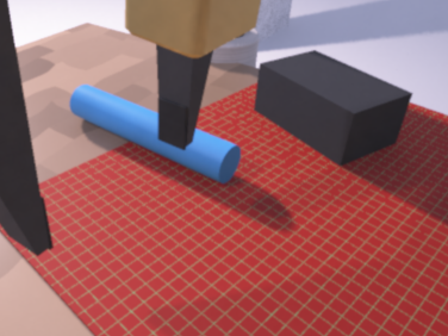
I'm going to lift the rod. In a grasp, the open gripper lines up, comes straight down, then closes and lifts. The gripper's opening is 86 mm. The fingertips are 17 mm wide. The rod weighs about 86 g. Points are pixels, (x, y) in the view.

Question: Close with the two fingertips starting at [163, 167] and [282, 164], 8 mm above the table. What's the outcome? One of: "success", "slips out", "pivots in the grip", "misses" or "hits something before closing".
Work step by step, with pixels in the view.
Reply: Way in: clear.
The fingers overlap it by 20 mm from their tips.
They meet a corner or a slope.
That's too steep for friction to hold.
Answer: slips out
